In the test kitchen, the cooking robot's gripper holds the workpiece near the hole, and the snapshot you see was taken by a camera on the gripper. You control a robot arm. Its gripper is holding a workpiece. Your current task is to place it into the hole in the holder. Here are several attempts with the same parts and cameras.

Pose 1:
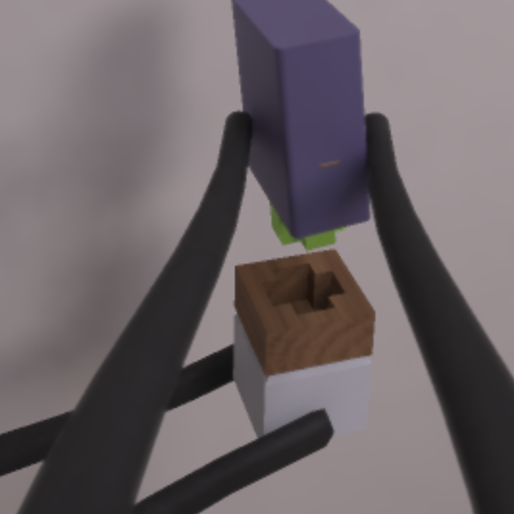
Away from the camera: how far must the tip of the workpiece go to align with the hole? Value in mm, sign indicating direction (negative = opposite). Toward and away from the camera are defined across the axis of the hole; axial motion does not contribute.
0.2

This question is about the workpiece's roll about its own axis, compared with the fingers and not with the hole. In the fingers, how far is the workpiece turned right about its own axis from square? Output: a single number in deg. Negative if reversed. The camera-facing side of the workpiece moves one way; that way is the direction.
19

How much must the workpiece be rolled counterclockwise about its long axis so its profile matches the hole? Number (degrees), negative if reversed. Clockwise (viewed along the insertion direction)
0

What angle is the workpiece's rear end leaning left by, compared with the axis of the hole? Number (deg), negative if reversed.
6

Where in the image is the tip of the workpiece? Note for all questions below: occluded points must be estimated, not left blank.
(309, 230)

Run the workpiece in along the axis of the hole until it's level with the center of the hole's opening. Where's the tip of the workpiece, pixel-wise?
(307, 289)

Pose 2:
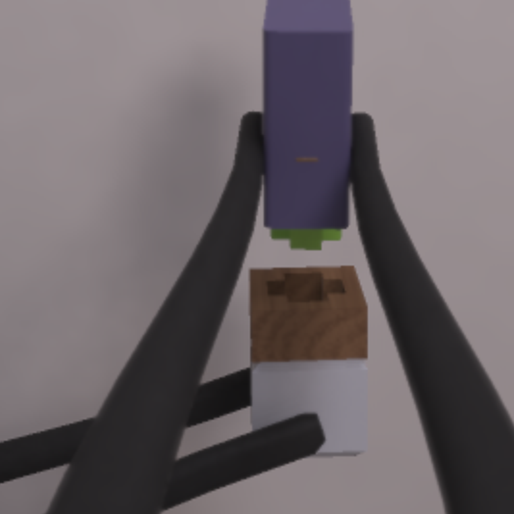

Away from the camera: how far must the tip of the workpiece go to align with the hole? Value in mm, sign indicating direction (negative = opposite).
4.1

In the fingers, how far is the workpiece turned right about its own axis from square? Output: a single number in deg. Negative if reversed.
0

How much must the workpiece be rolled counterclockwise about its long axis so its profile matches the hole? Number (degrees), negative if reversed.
4

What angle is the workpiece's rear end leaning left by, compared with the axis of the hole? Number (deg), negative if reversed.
-1

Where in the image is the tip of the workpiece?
(306, 233)

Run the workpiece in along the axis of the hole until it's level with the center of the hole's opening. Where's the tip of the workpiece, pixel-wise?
(306, 297)

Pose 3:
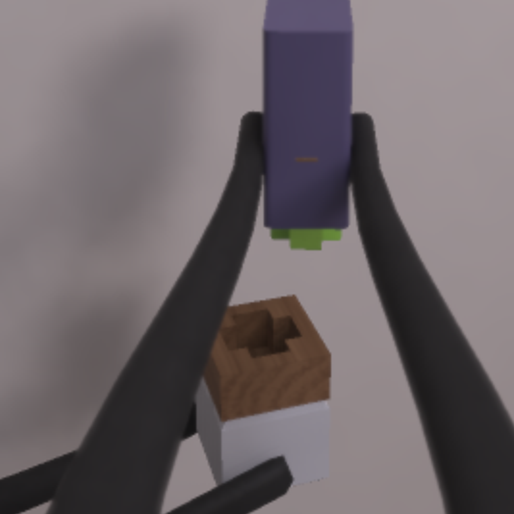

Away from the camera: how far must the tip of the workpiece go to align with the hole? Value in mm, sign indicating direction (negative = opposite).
0.8

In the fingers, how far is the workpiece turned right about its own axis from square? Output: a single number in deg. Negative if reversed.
0

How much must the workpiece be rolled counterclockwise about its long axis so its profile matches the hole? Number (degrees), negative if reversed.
19

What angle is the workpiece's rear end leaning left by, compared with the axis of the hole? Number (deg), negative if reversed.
0

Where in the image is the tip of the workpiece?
(306, 233)

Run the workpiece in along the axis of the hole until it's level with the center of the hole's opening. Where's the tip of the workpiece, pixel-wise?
(305, 335)

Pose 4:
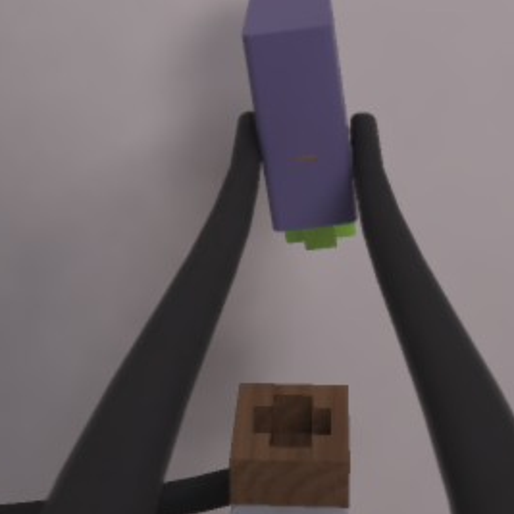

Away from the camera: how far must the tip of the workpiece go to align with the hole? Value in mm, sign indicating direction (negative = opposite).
-8.0

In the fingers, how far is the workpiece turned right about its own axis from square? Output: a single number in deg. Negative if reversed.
0

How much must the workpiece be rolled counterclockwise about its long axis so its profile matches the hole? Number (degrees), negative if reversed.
-1

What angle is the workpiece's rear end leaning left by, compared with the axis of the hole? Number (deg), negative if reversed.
8

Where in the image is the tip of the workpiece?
(321, 232)

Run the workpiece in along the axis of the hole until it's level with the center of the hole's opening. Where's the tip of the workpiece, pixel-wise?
(318, 386)

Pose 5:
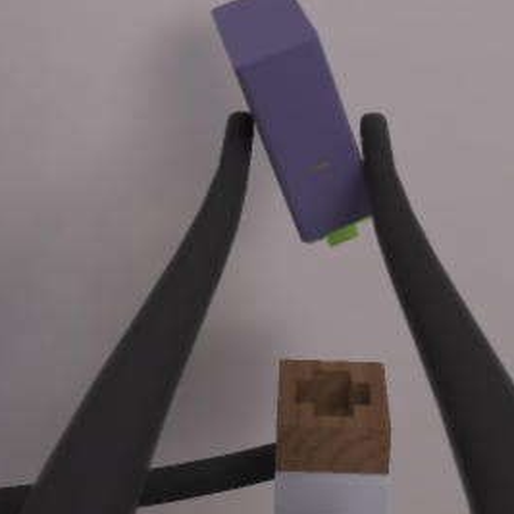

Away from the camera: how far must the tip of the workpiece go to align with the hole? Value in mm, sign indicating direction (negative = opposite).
-1.4

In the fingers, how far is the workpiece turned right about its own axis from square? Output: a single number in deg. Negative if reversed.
14

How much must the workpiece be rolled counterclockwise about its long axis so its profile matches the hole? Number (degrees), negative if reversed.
-12

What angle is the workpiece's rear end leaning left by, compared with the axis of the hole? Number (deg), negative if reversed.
19

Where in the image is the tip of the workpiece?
(336, 224)

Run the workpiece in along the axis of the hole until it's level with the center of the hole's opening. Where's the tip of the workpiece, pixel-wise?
(329, 386)

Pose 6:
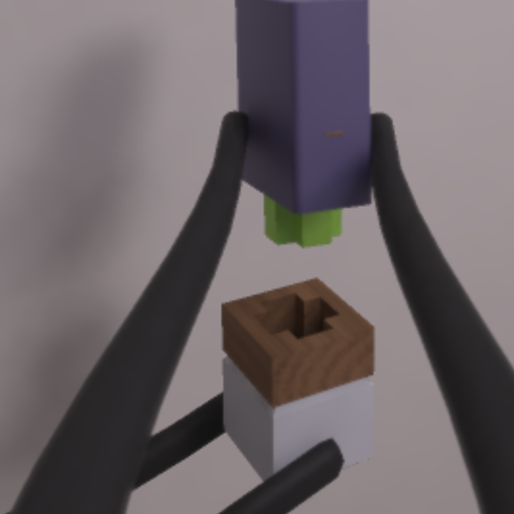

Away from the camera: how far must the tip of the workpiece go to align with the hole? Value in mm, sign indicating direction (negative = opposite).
2.1

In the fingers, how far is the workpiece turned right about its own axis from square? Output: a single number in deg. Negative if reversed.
24

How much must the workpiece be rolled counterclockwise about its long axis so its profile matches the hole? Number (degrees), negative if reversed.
6

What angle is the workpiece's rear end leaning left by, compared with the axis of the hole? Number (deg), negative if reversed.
1

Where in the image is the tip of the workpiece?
(303, 236)

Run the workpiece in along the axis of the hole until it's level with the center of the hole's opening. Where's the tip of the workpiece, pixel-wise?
(303, 322)

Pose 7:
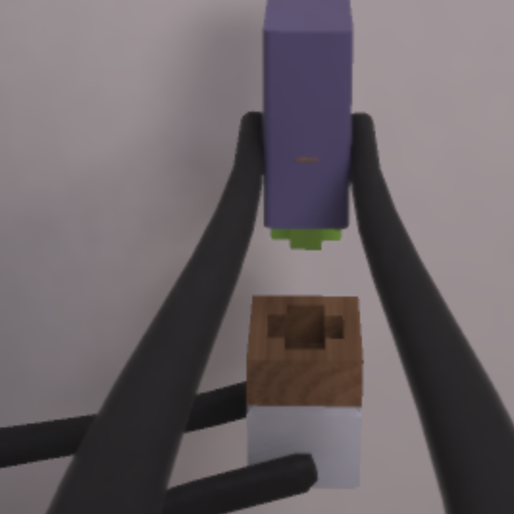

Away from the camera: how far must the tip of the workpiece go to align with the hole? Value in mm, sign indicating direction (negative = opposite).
0.0

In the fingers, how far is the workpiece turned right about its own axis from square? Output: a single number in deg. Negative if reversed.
0

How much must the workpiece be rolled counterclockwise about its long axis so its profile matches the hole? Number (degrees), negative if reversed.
0

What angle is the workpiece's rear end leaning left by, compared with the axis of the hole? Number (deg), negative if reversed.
0

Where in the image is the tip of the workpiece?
(306, 233)

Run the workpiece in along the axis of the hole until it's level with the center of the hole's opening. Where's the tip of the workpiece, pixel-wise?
(305, 326)

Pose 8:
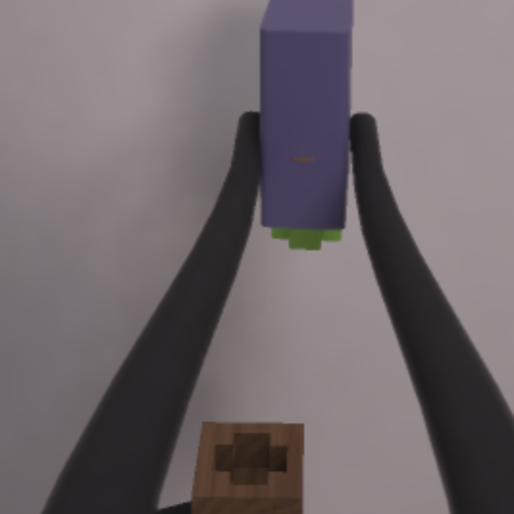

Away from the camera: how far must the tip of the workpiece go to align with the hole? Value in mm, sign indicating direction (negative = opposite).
0.0

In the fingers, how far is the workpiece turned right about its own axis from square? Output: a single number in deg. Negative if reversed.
-3

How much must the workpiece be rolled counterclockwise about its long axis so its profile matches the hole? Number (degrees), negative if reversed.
3

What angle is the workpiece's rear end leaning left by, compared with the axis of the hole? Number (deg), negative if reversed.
0

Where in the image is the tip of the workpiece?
(307, 233)

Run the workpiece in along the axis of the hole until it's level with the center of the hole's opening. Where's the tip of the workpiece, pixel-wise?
(304, 457)
